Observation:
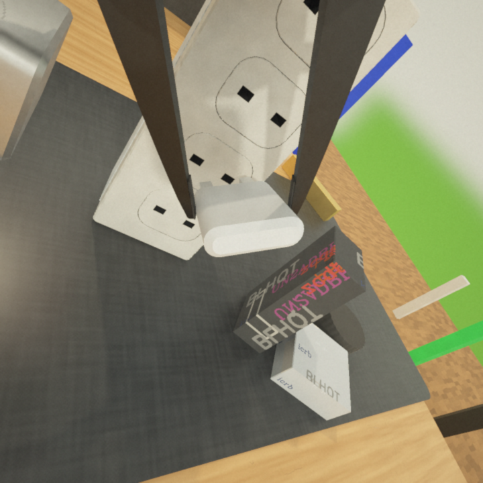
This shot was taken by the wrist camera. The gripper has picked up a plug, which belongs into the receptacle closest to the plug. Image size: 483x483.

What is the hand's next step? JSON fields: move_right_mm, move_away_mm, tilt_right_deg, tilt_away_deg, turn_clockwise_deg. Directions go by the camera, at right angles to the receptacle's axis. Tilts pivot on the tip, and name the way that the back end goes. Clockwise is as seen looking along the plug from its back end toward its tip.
{"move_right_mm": -7.2, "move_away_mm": 2.5, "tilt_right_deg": -9, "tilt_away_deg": 16, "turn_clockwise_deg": 38}
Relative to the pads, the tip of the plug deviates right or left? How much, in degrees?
13° left
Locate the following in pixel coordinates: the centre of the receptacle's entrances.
(212, 169)
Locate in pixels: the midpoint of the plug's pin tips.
(225, 182)
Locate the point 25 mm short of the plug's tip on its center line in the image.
(234, 199)
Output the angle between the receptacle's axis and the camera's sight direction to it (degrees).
33
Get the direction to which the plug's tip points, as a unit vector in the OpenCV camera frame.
[-0.22, -0.48, 0.85]
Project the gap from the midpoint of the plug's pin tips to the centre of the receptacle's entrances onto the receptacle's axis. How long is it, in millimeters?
16 mm
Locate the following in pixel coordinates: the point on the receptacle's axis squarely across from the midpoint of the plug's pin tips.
(212, 186)
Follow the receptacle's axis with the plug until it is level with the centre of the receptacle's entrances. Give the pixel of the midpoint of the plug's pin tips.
(224, 166)
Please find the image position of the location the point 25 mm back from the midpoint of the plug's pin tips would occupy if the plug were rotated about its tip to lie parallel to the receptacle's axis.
(225, 211)
